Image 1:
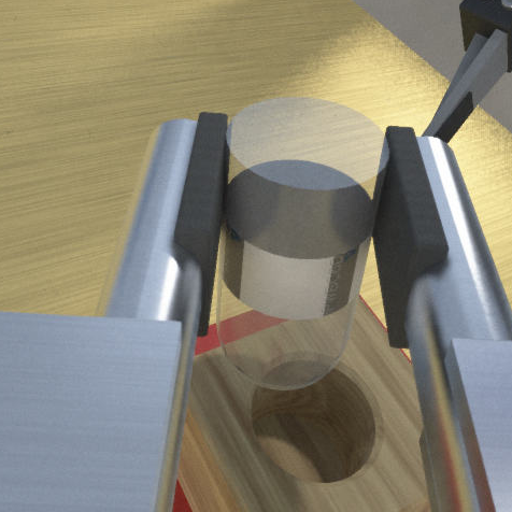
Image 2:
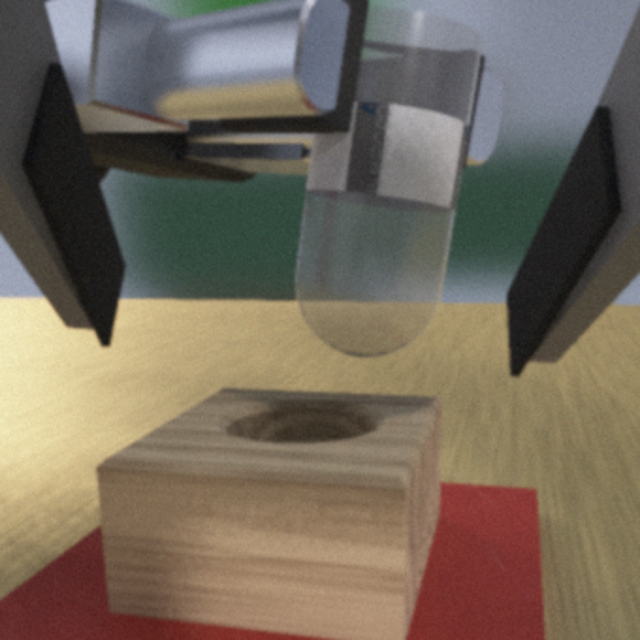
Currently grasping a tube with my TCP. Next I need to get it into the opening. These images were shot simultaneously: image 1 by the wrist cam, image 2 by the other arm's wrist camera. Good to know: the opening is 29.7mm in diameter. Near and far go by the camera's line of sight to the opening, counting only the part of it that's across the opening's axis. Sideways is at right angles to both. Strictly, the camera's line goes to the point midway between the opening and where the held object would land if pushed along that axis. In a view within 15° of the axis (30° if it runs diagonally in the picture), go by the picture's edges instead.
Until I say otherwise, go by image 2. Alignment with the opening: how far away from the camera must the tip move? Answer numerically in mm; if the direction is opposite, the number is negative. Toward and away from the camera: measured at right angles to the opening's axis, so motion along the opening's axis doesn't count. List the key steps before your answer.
Image 2: tip at (358, 355), opening at (301, 419)
Image 1: tip at (278, 360), opening at (315, 413)
Let g be the gap along the axis, d the offset away from image 2's camera, and s the offset to the right in image 2
s ≈ 11.2 mm
In image 2 it looks 12.5 mm out along the axis: 0.97 g + 0.26 d - 0.01 s = 12.5
In image 1 it looks 5.5 mm out along the axis: 0.56 g - 0.78 d + 0.26 s = 5.5
Solving: g = 11.6 mm, d = 5.0 mm
Answer: -5.0
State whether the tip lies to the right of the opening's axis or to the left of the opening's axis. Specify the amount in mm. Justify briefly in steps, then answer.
Tip at (358, 355), opening at (301, 419)
Gap along the axis ≈ 11.7 mm
Pushed straight in, it lands at (358, 412)
Its miss has a component of 56.4 px to the right
Scale that way ≈ 5.01 px/mm
Offset = 56.4 / 5.01 = 11.3 mm
Answer: 11.3 mm right
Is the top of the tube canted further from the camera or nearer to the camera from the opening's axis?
further
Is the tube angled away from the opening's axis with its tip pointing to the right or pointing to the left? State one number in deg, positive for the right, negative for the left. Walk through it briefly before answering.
Tip at (358, 355)
50 mm back along its center line: (396, 90)
If it were straight, that would be at (357, 85)
The difference has a component of 40.3 px to the right
At about 5.44 px/mm, that's 40.3 / 5.44 = 7.4 mm
Its top leans asin(7.4 / 50) = 9° that way, so its tip points to the left
Answer: -9
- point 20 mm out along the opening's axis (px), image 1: (340, 363)
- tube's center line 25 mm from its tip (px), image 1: (289, 280)
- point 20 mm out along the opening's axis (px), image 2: (299, 317)
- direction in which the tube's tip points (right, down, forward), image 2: [-0.13, 0.97, 0.20]
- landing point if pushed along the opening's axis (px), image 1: (266, 390)
